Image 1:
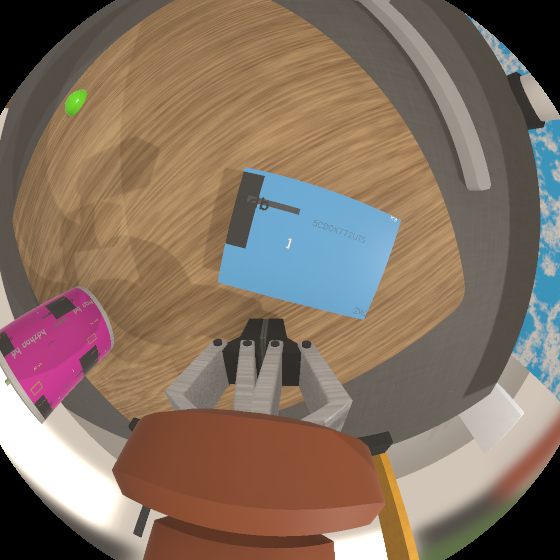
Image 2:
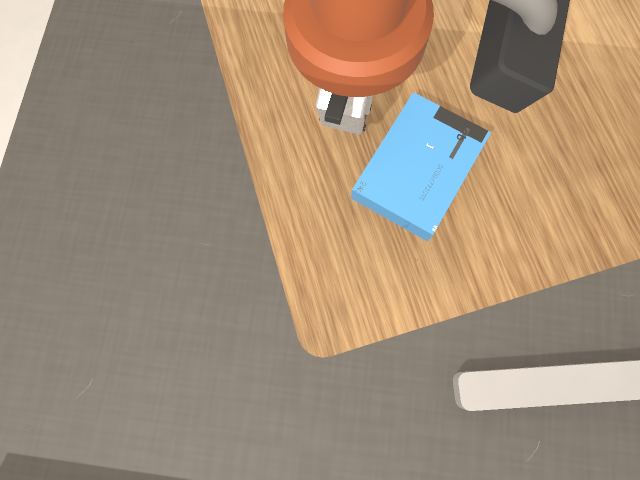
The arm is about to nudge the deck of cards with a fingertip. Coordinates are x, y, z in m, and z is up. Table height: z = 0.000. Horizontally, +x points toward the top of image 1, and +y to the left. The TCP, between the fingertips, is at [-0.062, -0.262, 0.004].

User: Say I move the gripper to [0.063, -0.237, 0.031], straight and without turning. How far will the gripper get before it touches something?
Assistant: About 0.021 m
